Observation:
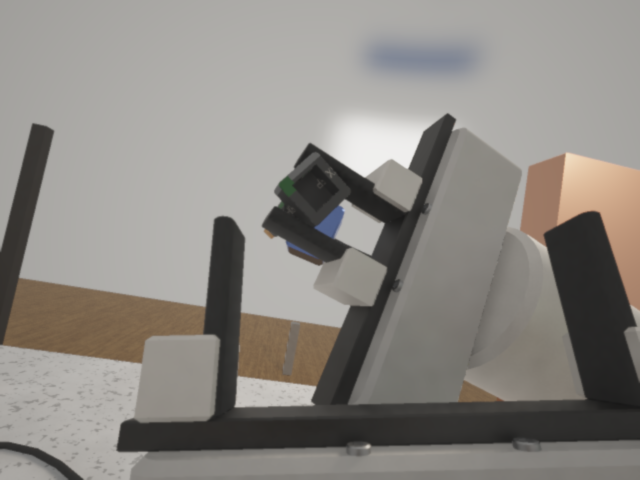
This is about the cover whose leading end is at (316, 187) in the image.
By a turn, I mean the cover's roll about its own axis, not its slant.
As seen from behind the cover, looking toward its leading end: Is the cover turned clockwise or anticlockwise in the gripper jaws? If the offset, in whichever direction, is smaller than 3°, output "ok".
Anticlockwise
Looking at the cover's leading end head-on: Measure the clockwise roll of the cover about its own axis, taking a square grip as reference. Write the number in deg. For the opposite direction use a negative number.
18.3
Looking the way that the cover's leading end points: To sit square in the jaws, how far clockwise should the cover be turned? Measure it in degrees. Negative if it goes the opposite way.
18.3
